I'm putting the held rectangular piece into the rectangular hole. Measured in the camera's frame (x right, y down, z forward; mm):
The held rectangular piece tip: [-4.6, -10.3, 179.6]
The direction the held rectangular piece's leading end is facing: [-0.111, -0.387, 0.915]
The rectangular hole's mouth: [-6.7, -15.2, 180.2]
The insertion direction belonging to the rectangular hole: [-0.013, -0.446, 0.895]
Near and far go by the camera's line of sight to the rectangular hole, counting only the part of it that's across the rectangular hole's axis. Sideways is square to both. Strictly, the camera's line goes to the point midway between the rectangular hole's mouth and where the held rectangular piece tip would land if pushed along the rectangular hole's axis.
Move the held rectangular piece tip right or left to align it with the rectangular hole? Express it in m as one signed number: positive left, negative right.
0.0023
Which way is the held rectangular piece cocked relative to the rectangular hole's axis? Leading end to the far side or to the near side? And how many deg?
Far side, 4°
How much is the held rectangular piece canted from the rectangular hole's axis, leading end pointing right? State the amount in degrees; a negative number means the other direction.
-5
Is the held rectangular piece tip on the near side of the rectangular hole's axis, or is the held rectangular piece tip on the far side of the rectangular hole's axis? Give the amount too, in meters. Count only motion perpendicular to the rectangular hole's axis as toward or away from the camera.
Far side, 0.0040 m
